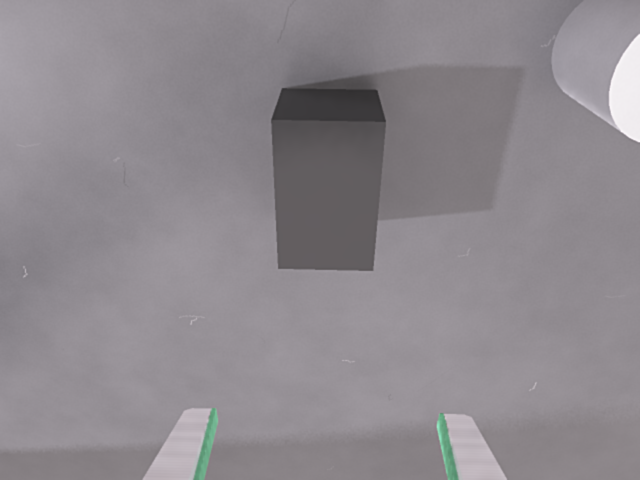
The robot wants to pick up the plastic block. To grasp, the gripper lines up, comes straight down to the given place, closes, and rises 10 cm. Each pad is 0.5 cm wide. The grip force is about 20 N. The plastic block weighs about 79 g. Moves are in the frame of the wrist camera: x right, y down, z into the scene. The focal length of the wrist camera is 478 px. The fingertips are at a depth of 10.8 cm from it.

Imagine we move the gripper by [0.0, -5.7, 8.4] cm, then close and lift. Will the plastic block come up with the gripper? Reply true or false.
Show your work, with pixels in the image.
Open fingertips: [262, 196] and [386, 197]
Their height above the table: 2.0 cm
Way in: clear.
The fingers overlap it by 1.8 cm from their tips.
Width at the pads: 3.7 cm
Once gripped, the pads press on it head-on.
Weight: about 79 g
Center of mass: [327, 179], 0.7 cm horizontally from the middle of where it's gripped
The pads can hold that.
Answer: true

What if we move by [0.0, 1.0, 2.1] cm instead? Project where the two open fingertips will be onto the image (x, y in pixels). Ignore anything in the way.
[233, 422] and [418, 426]

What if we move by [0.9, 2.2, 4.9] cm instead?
[275, 424] and [427, 428]

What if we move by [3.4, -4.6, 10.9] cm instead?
[343, 225] and [453, 227]
